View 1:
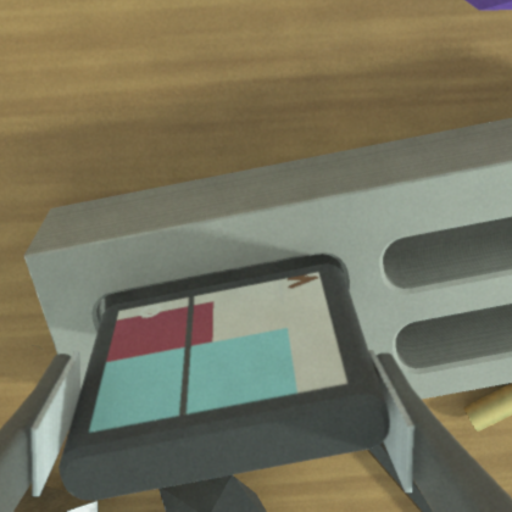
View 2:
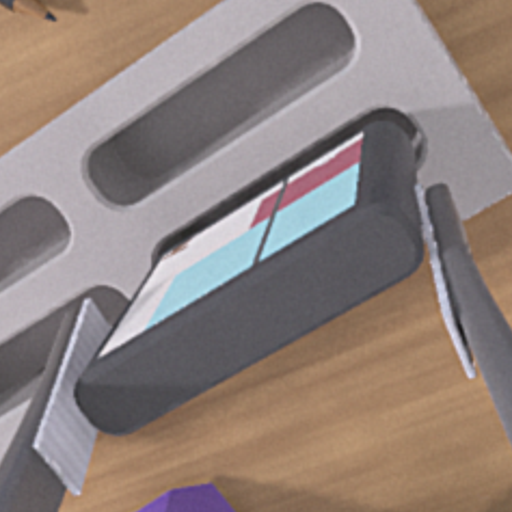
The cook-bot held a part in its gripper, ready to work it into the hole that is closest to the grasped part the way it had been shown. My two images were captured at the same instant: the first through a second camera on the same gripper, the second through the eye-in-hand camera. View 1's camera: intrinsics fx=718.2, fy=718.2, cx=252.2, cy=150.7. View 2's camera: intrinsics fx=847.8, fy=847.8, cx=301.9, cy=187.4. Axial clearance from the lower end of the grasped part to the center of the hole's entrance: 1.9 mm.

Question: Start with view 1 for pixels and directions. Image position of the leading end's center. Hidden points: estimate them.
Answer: (223, 303)

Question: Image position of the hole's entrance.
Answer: (220, 300)

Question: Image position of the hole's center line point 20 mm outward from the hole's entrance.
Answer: (220, 346)

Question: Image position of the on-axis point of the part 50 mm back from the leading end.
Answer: (224, 442)

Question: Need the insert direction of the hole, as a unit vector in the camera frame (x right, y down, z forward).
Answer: [-0.03, -0.33, 0.94]

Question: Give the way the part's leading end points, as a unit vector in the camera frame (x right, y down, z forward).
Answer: [-0.04, -0.33, 0.94]

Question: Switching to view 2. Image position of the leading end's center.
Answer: (280, 213)

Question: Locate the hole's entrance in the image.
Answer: (284, 207)

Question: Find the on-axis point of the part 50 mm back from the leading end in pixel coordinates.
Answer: (241, 322)

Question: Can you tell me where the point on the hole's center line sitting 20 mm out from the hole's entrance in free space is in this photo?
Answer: (272, 242)

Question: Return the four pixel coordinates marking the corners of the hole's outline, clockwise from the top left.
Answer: (144, 254), (395, 96), (434, 157), (184, 307)

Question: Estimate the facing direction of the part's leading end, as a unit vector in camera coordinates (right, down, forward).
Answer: [0.10, -0.31, 0.94]

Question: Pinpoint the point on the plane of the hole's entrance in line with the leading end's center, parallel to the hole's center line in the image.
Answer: (281, 210)

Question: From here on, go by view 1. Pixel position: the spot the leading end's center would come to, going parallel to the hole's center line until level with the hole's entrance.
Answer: (223, 299)

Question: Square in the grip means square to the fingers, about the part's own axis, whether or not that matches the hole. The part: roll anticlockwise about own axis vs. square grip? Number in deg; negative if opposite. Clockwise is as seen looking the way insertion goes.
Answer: 12

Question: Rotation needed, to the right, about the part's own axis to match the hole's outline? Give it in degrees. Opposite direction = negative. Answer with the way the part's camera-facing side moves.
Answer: 0

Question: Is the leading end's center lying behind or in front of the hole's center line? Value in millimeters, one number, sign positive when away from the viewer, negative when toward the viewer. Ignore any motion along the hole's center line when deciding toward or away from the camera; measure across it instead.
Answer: -0.4

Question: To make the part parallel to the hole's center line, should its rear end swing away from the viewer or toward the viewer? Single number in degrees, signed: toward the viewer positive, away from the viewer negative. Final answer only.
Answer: 0

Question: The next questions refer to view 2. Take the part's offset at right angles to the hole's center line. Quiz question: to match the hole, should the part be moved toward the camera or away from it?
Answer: Toward it
